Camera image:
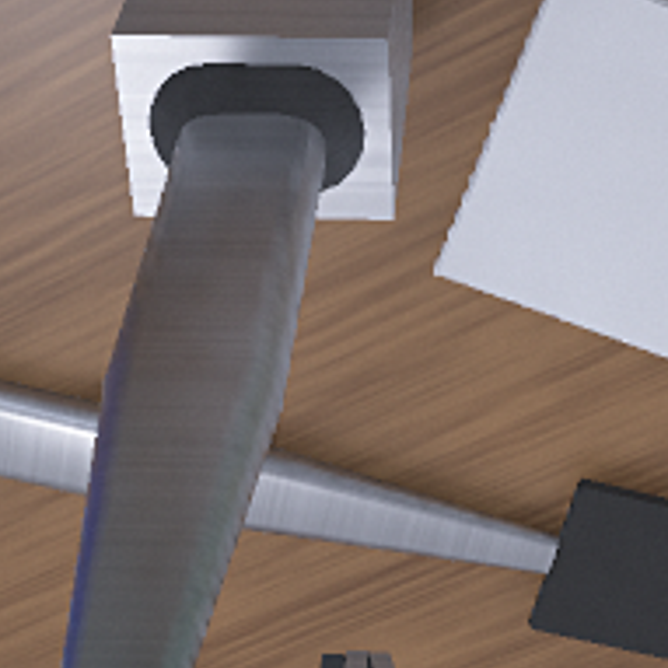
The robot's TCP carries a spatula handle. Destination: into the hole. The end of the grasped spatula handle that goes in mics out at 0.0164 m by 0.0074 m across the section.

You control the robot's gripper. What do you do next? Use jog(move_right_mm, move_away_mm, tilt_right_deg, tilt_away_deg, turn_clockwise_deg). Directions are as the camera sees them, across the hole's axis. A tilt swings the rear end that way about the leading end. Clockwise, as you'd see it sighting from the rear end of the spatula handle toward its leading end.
jog(0.0, 0.0, 0, 0, 0)
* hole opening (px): (257, 130)
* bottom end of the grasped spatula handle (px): (256, 132)
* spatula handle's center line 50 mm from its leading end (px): (199, 367)
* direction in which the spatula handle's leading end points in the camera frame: [0.01, -0.68, 0.73]
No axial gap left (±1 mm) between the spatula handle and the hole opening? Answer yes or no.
yes
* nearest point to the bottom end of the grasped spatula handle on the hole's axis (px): (256, 132)
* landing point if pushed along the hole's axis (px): (257, 130)
